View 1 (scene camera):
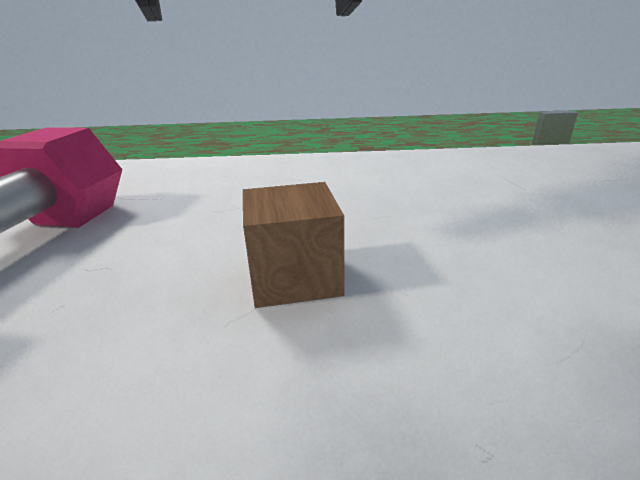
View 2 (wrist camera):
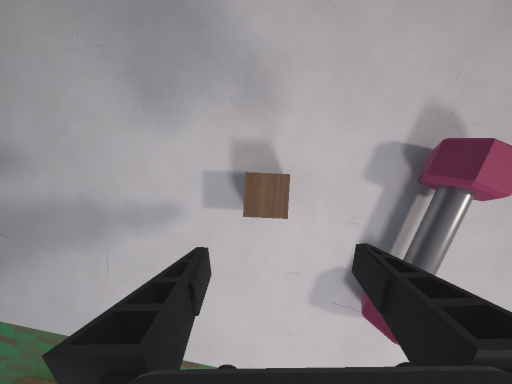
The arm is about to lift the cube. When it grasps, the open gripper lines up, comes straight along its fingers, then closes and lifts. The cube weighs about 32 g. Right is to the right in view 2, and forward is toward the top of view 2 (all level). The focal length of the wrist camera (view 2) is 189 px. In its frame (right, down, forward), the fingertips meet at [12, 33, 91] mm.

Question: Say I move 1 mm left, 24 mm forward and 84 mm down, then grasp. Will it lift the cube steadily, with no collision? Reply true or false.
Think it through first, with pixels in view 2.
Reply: Open fingertips: [231, 197] and [306, 195]
Their height above the table: 22 mm
Way in: clear.
The fingers overlap it by 19 mm from their tips.
Width at the pads: 37 mm
Once gripped, the pads press on it head-on.
Weight: about 32 g
Center of mass: [265, 194]
The pads can hold that.
Answer: true

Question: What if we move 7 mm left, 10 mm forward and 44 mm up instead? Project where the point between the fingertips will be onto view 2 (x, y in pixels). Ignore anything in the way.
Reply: [272, 291]

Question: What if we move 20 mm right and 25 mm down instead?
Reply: [309, 242]
